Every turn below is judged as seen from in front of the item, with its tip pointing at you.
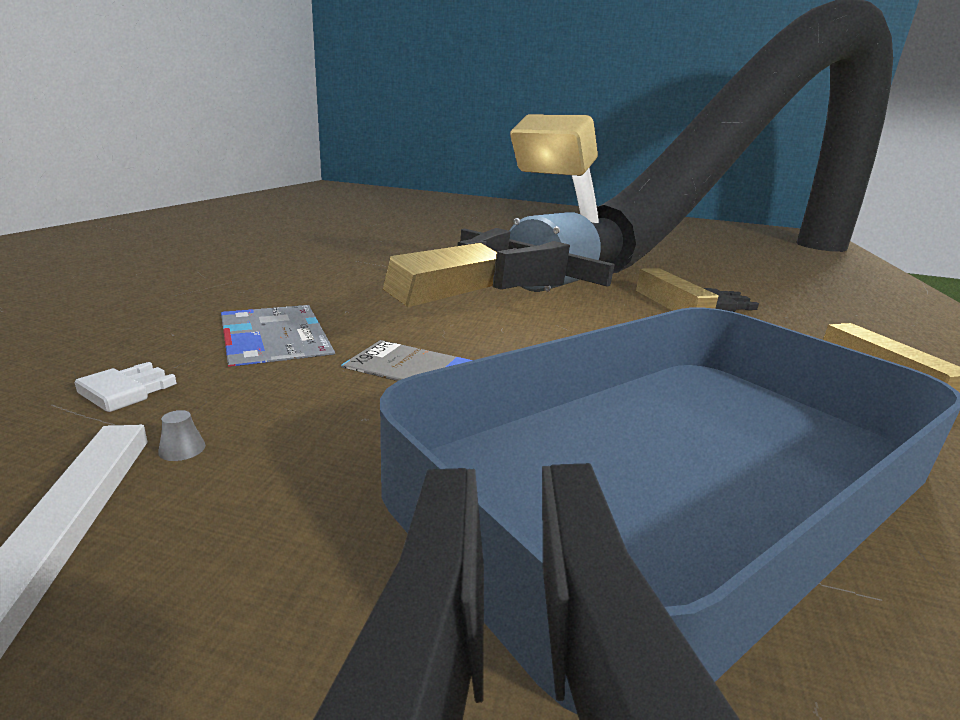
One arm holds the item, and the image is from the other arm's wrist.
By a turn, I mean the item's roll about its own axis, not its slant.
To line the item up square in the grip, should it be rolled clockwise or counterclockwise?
Counterclockwise
